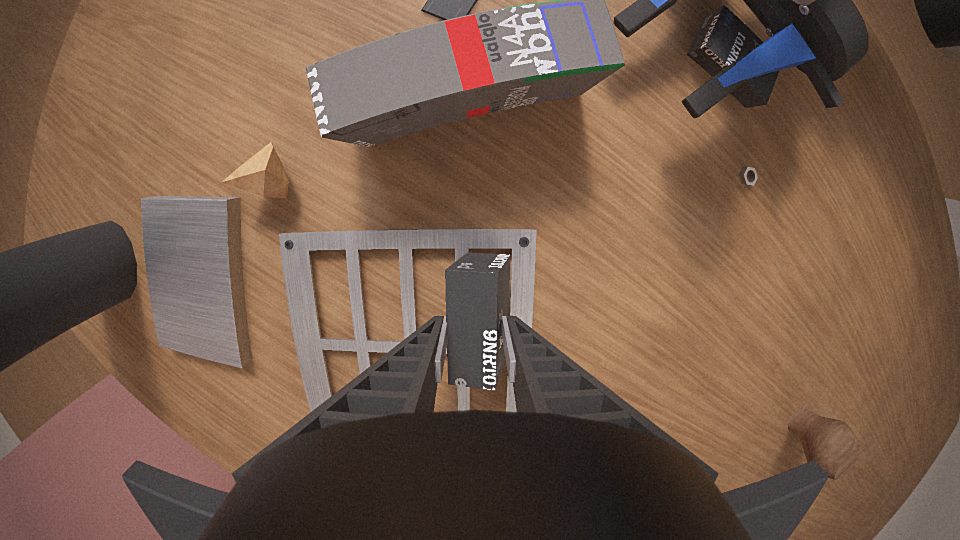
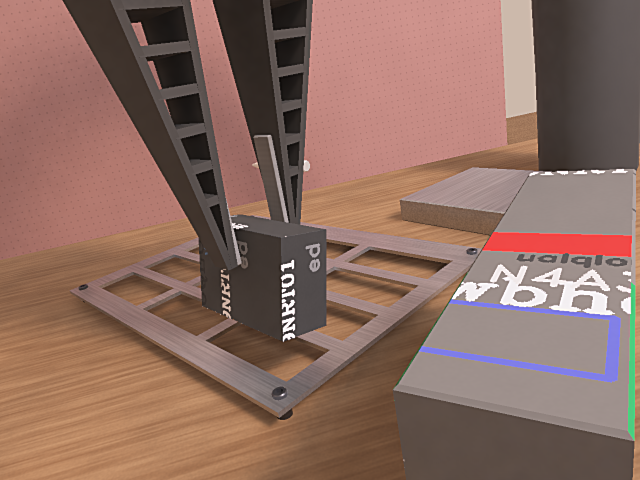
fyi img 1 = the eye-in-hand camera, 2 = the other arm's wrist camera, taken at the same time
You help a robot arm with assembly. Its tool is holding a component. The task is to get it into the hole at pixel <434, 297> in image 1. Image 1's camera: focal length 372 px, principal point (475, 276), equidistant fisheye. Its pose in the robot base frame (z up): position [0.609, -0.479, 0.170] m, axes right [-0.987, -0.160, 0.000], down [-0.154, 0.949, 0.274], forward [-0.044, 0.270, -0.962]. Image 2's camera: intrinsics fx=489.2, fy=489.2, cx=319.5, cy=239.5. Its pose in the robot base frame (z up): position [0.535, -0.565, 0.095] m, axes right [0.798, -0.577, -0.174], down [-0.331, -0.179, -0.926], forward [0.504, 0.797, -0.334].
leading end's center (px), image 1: (488, 304)
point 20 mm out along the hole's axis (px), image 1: (429, 313)
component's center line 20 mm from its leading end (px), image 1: (478, 321)
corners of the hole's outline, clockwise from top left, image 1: (411, 248), (454, 248), (456, 342), (416, 342)
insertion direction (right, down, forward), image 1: [0.00, -0.27, 0.96]
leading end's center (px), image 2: (260, 315)
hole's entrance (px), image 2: (315, 312)
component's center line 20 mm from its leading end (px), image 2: (259, 258)
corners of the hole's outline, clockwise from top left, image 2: (258, 309), (293, 289), (378, 314), (342, 340)
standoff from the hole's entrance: 11 mm
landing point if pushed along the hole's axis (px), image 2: (267, 343)
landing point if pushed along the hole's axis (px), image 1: (487, 296)
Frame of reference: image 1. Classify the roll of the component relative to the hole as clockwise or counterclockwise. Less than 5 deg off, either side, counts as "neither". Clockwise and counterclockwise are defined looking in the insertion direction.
neither
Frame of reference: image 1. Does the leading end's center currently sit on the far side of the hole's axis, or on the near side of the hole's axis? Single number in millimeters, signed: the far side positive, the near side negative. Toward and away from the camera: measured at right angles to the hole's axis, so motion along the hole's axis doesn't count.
-4
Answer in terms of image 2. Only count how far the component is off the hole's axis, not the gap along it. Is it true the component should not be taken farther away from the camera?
No
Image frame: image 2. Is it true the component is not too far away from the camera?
Yes
